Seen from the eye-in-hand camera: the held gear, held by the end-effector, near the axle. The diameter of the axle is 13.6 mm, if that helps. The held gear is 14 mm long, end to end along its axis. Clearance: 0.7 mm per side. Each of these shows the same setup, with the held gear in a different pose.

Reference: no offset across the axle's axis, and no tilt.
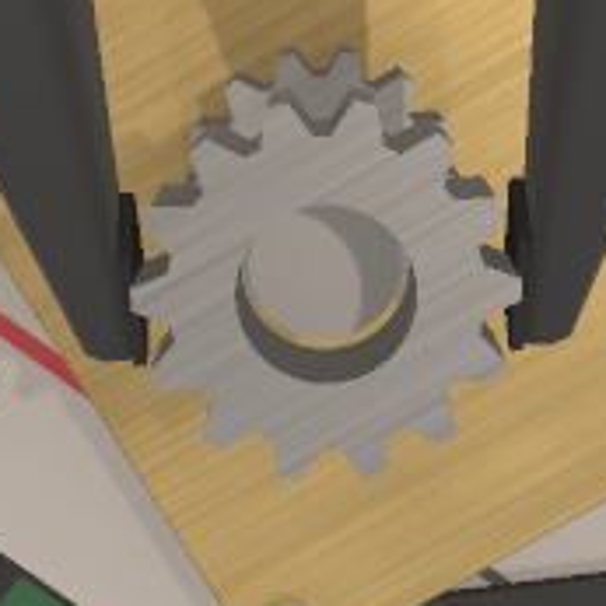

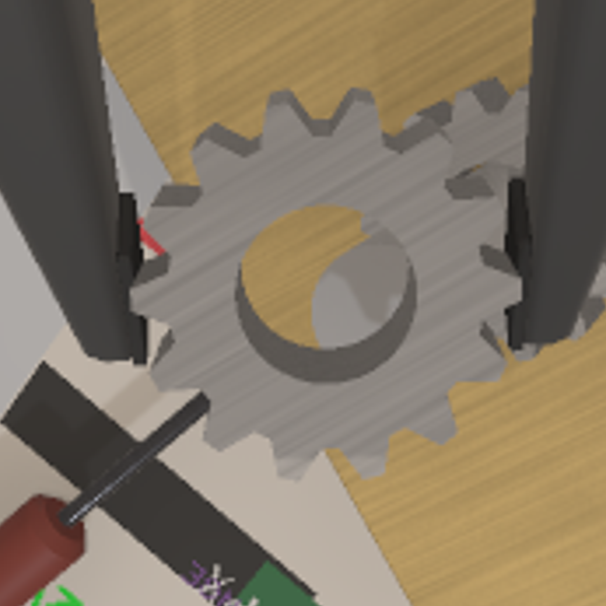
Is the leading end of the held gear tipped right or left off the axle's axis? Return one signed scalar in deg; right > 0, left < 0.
-18
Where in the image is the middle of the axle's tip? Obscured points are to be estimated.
(381, 316)
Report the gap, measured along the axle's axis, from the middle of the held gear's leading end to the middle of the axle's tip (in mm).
6 mm

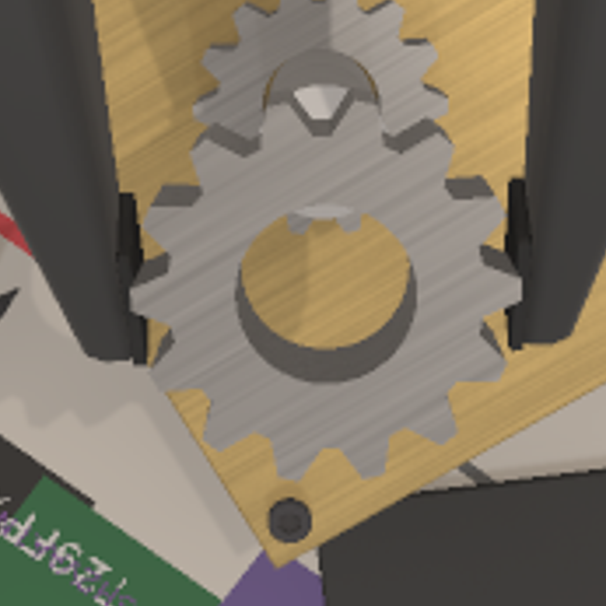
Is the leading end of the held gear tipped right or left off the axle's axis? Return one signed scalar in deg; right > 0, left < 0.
0
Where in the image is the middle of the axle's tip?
(323, 152)
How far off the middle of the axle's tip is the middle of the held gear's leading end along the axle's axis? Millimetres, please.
Hard to tell when looking along the axis: about 14 to 35 mm. A look from the side would settle it.

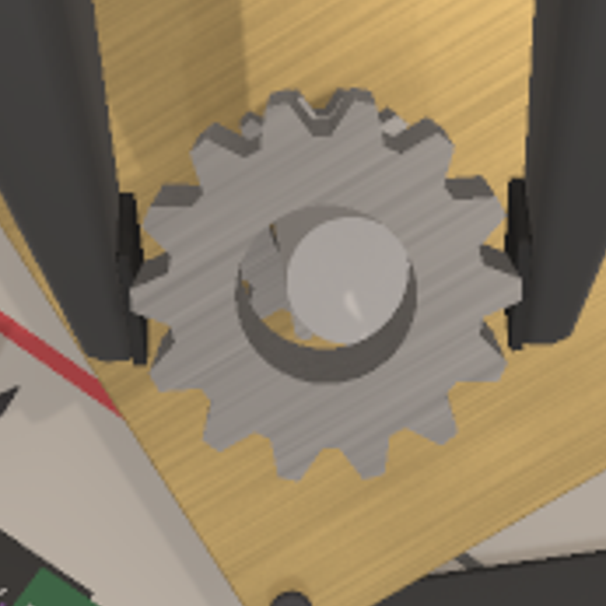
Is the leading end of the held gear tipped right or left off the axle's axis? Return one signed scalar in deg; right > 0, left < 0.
3
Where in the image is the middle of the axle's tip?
(351, 281)
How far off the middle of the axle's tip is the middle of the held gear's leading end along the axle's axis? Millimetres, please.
Hard to tell when looking along the axis: about 18 to 39 mm. A look from the side would settle it.

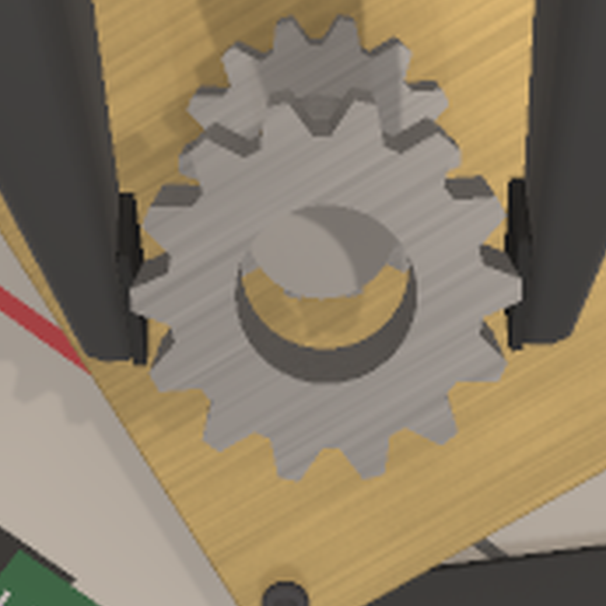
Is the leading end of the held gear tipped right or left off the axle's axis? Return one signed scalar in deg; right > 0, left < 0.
0
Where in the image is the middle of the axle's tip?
(321, 224)
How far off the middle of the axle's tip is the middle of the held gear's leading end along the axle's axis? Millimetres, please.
Hard to tell when looking along the axis: about 0 to 10 mm. A look from the side would settle it.

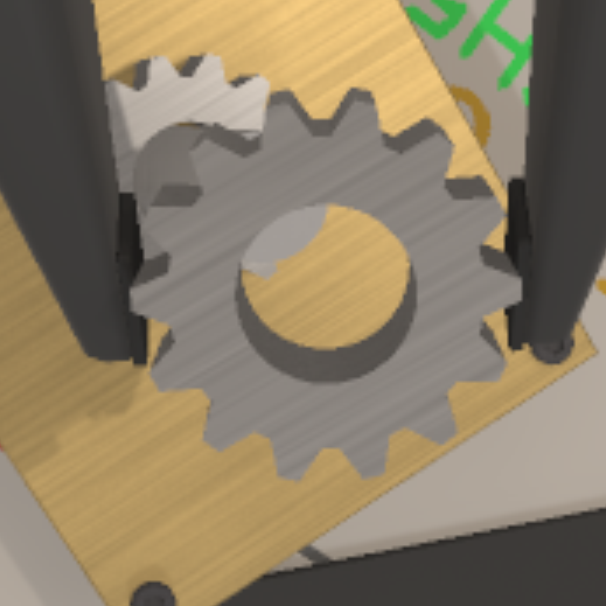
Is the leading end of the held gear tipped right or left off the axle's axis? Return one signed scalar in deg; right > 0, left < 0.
13
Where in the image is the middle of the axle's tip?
(264, 197)
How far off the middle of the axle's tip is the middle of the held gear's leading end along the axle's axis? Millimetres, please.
Hard to tell when looking along the axis: about 17 to 37 mm. A look from the side would settle it.

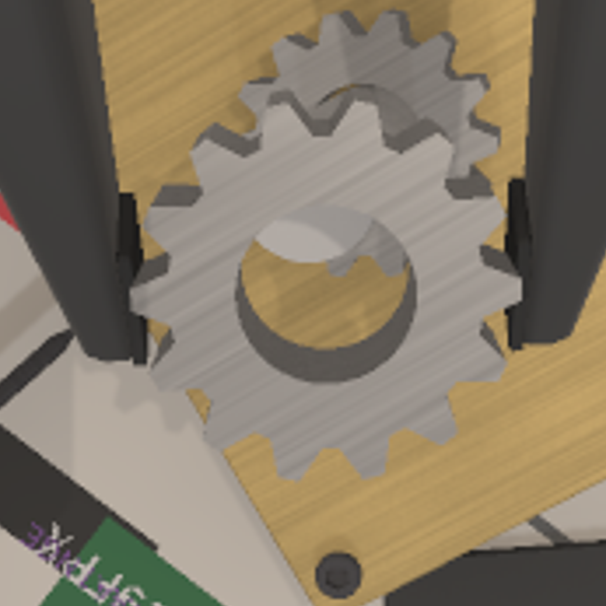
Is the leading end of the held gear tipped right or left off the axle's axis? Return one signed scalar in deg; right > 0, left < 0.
-8
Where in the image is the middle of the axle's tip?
(307, 192)
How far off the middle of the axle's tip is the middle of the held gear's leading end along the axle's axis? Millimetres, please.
Hard to tell when looking along the axis: about 3 to 22 mm. A look from the side would settle it.

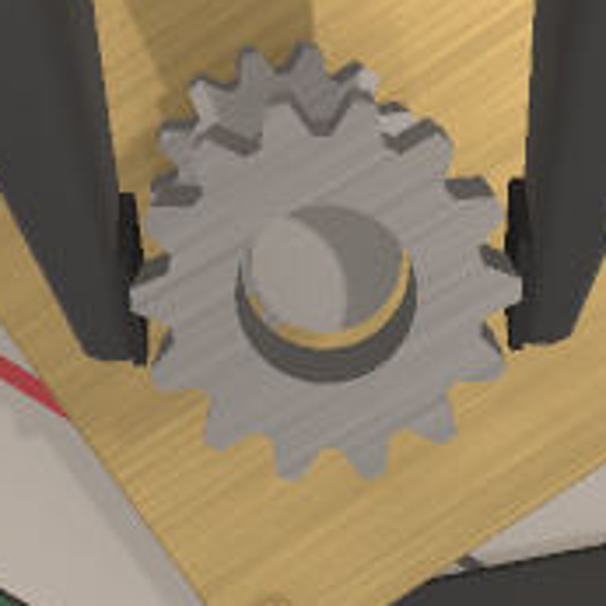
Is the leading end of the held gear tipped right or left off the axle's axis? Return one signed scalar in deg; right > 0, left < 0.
4
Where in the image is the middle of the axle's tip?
(327, 258)
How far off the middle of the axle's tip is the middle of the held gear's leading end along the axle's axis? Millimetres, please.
Hard to tell when looking along the axis: about 0 to 9 mm. A look from the side would settle it.
